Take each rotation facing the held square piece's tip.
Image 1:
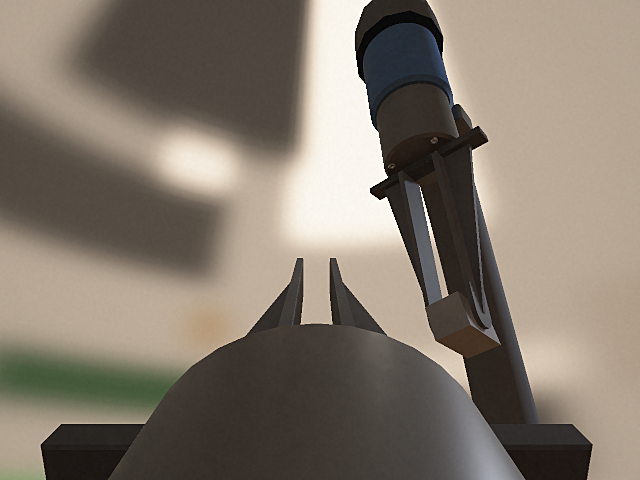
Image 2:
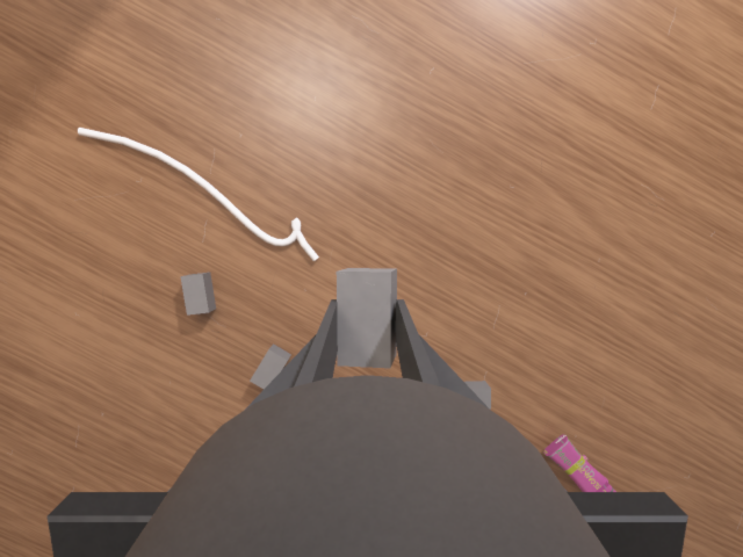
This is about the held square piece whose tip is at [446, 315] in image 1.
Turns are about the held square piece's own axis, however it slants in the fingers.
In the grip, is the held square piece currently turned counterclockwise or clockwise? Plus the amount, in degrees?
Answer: Counterclockwise, 10°
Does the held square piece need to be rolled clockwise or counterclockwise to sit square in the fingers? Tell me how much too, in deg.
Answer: Clockwise, 10°
